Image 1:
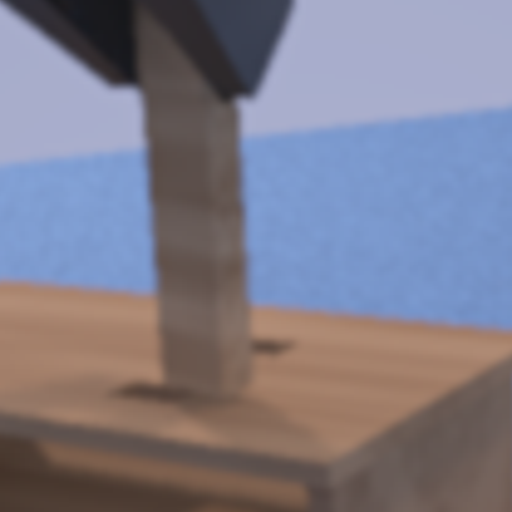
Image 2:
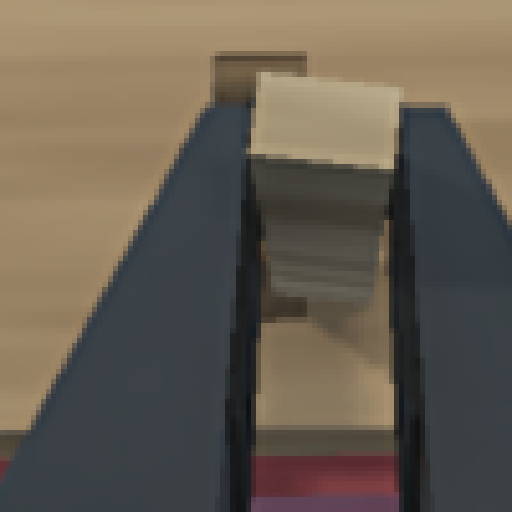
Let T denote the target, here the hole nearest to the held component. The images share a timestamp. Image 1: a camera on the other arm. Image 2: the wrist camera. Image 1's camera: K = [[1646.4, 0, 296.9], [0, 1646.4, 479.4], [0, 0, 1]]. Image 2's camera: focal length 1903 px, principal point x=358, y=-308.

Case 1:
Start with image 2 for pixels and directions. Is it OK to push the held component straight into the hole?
No. Tilt the held component's rear end 3.2° left and 2.1° toward the top of the picture, pivoting on its tip. Twist it 6.5° counterclockwise, as seen from its rear end. Shift the held component 6.4 mm left and 1.3 mm toward the bottom of the picture. Then push it straight in.

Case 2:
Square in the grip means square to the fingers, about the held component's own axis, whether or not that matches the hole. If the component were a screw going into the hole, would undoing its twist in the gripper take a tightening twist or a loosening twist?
It would take a loosening twist of 6.5 degrees.

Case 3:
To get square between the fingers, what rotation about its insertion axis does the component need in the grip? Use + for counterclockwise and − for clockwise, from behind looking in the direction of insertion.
6.5°
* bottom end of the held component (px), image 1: x=208, y=383
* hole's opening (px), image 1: x=154, y=392
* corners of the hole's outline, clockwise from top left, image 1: x=104, y=394, x=136, y=380, x=203, y=389, x=172, y=404
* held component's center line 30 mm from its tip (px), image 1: x=189, y=97
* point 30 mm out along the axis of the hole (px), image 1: x=126, y=109
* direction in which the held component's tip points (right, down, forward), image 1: [0.04, 0.91, 0.40]
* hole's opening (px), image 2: x=255, y=290
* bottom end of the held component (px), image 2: x=325, y=271
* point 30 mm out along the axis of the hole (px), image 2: x=221, y=221
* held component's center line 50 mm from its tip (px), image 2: x=326, y=163
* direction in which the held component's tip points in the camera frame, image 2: [-0.02, 0.42, 0.91]
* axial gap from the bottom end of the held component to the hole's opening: 1.4 mm
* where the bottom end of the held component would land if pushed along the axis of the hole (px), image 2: x=326, y=274
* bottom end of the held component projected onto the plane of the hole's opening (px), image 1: x=209, y=395

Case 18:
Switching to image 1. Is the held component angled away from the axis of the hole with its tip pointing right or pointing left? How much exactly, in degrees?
left, 1.2°
